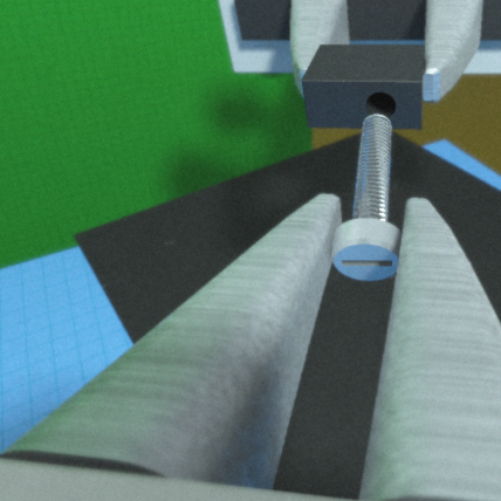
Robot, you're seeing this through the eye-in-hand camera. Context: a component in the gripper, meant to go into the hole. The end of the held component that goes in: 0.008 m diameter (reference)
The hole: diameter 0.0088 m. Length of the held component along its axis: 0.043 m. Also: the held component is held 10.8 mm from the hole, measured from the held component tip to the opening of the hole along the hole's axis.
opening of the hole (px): [380, 105]
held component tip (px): [377, 124]
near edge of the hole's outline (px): [383, 92]
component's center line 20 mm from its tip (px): [373, 179]
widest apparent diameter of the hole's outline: 30 px
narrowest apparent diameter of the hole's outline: 26 px
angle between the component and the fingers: 17 degrees
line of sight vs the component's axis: 42 degrees
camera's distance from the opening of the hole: 14.2 cm
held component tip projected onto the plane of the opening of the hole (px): [380, 105]
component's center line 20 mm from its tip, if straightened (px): [368, 167]
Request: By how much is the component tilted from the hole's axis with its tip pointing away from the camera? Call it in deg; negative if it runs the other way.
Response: -10
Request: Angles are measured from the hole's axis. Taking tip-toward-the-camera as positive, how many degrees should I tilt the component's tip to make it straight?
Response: -10 degrees
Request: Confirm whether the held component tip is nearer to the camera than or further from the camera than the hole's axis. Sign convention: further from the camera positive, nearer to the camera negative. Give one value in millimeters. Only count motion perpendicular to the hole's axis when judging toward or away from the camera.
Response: 0
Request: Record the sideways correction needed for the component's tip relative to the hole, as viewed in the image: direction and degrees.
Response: Right, 5°
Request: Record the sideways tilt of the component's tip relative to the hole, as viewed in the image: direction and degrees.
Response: Left, 5°
